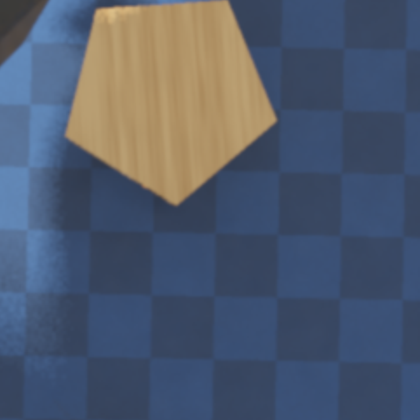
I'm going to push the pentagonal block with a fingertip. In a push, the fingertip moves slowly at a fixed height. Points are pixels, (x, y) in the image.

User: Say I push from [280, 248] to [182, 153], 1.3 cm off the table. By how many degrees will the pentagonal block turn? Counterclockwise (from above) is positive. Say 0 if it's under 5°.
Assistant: -6
